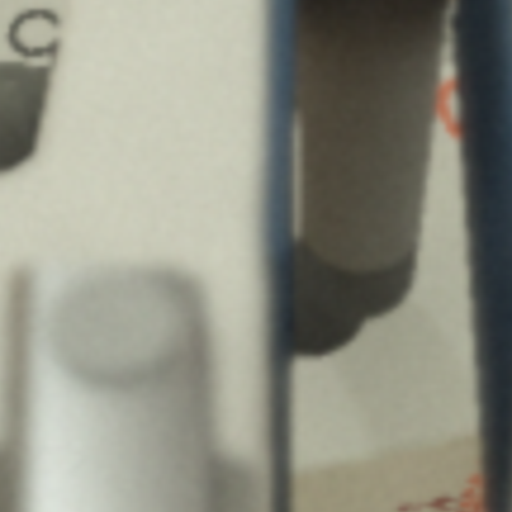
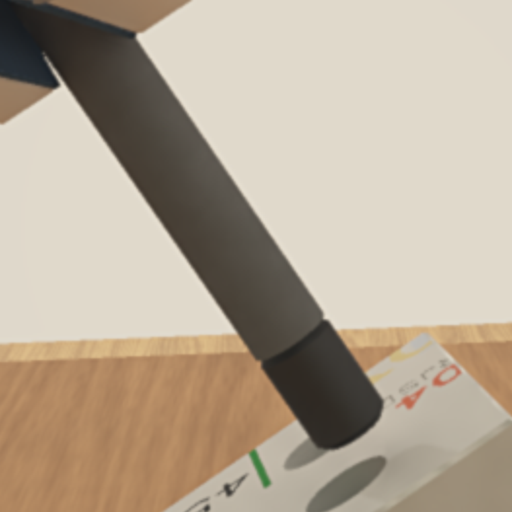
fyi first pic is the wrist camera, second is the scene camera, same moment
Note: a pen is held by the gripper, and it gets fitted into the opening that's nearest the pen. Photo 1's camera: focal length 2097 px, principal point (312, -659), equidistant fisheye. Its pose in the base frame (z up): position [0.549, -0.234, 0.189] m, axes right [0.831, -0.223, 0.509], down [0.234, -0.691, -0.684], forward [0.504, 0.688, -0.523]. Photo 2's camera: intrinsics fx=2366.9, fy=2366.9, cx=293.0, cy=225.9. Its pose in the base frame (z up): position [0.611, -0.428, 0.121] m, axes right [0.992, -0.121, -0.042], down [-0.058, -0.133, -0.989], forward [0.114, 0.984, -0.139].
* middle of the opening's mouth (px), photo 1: (304, 297)
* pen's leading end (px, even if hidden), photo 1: (357, 272)
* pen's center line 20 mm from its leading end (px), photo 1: (362, 178)
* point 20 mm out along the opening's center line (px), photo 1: (303, 209)
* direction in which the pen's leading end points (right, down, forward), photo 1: [0.00, 0.71, 0.71]
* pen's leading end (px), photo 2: (354, 430)
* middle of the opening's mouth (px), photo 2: (346, 485)
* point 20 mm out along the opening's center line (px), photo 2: (243, 336)
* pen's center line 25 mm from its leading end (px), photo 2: (225, 242)
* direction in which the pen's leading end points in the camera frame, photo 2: [0.55, 0.81, 0.18]
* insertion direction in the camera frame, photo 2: [0.55, 0.81, 0.18]
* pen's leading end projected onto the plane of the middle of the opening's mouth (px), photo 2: (378, 464)
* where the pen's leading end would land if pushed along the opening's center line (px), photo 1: (356, 290)
